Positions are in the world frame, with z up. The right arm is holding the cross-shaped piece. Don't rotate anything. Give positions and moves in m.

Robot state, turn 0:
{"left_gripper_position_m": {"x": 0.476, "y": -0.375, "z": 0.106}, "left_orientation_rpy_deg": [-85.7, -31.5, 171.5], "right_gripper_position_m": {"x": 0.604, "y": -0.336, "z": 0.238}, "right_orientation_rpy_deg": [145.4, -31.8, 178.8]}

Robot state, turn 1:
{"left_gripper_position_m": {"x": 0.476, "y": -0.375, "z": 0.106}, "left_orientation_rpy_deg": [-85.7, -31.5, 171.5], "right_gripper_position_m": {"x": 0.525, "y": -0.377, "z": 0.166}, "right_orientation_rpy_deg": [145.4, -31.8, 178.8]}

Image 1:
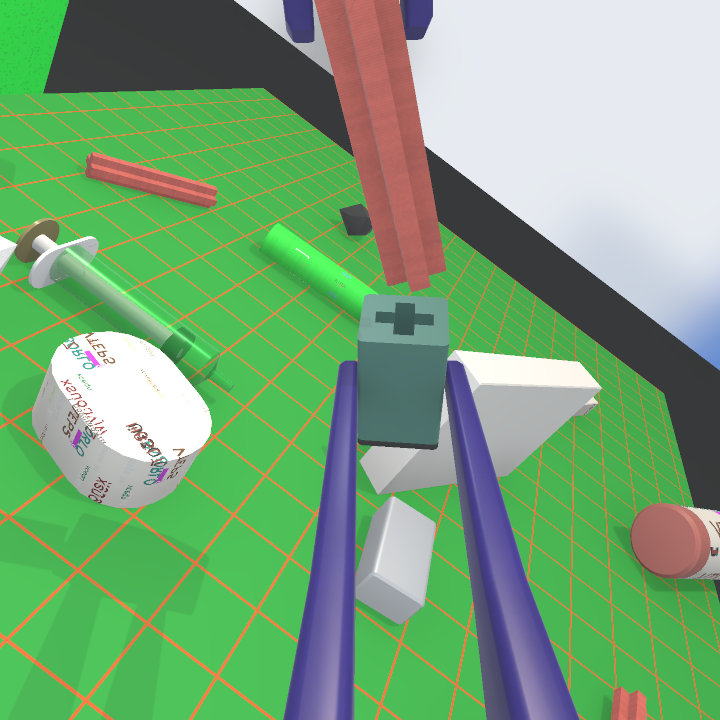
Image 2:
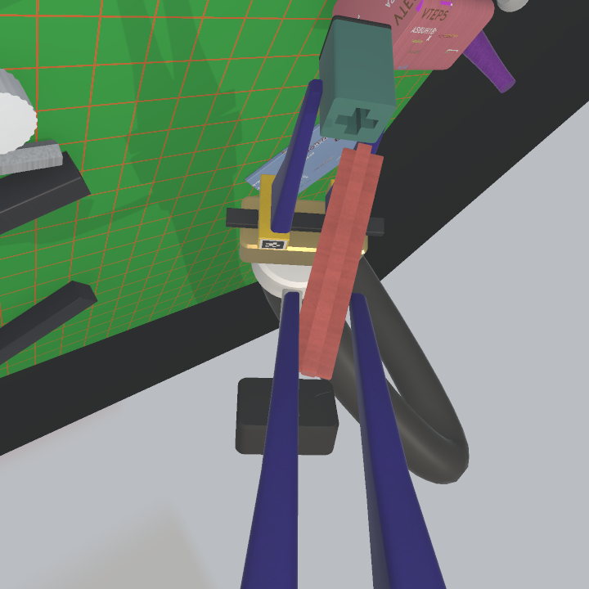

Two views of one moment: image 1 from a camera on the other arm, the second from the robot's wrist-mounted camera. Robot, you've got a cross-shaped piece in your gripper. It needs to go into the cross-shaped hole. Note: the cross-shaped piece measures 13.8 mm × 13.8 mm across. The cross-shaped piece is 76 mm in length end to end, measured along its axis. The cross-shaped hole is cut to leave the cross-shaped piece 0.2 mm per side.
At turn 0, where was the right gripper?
{"x": 0.604, "y": -0.336, "z": 0.238}
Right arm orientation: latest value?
[145.4, -31.8, 178.8]
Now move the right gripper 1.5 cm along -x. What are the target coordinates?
{"x": 0.510, "y": -0.377, "z": 0.166}
